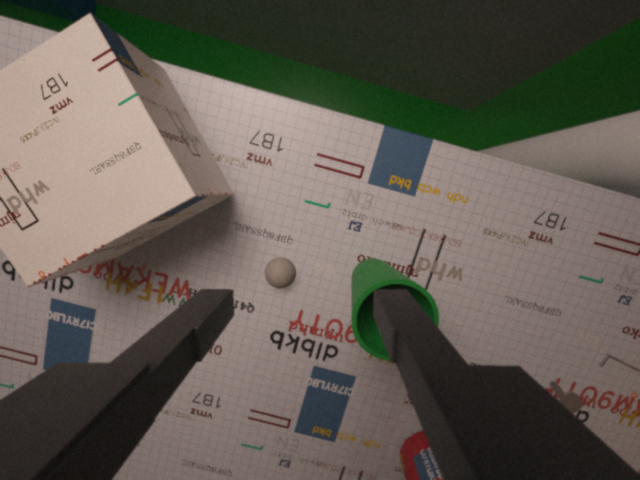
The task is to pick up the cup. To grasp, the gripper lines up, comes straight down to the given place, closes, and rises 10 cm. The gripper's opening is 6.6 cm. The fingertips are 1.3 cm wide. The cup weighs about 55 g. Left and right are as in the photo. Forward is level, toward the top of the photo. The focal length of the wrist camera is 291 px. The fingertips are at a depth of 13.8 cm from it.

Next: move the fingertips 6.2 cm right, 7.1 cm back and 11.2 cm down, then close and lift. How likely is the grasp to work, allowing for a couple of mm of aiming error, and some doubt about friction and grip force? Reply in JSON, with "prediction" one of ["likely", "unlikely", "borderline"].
{"prediction": "unlikely"}

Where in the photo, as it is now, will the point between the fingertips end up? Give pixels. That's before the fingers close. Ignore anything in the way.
(383, 330)

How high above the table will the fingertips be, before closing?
5.6 cm
